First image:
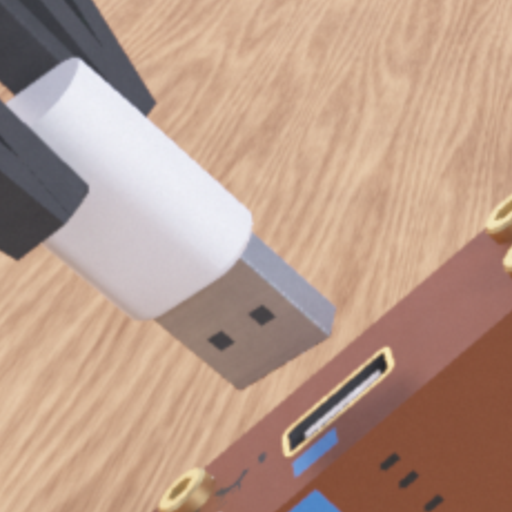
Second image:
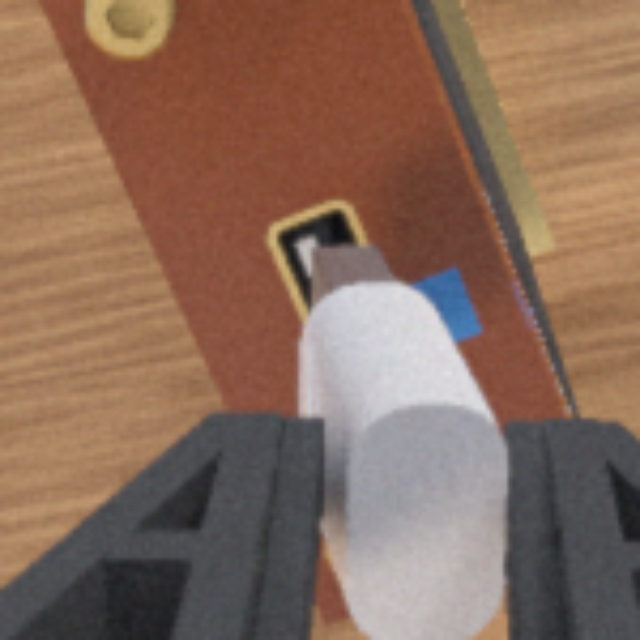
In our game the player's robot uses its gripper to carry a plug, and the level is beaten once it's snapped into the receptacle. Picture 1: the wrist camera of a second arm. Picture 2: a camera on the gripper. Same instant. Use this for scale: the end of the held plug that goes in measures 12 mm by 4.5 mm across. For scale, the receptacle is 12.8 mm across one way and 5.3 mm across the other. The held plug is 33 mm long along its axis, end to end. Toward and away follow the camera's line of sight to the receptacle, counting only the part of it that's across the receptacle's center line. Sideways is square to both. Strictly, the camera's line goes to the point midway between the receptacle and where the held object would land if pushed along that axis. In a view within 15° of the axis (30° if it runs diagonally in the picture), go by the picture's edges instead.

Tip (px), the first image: [288, 350]
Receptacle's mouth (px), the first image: [337, 401]
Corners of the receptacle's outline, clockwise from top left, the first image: [286, 433], [384, 350], [389, 369], [290, 454]
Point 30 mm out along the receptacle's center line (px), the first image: [104, 179]
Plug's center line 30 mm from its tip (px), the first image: [40, 136]
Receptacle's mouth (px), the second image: [341, 297]
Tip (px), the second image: [343, 328]
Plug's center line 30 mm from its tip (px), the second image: [419, 509]
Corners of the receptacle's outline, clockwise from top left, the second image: [273, 232], [342, 205], [408, 361], [340, 387]
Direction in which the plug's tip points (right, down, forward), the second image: [-0.16, -0.36, 0.92]
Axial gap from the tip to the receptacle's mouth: 7 mm
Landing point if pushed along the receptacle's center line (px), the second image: [341, 293]
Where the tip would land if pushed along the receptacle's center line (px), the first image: [340, 399]
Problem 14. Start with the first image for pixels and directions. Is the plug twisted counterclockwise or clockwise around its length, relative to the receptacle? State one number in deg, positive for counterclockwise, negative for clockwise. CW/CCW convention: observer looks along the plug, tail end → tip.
-22.1
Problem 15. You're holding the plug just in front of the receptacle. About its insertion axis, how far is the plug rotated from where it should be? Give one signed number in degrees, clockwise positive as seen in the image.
+22.1°
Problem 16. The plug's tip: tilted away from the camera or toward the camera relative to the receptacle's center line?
Away
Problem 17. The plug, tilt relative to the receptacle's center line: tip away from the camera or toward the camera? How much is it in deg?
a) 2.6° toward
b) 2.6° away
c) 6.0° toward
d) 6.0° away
d
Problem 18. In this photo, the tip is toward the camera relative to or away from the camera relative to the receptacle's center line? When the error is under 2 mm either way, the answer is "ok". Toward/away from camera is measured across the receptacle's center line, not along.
ok
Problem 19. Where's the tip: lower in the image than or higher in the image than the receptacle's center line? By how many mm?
0 mm
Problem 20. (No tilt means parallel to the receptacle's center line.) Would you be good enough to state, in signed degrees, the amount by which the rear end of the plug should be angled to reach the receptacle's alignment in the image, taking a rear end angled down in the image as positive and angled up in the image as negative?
-2.8°
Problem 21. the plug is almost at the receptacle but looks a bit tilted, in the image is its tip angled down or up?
its tip is angled up.
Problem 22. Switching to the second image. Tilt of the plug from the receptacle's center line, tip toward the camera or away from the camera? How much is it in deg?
Away, 0.5°
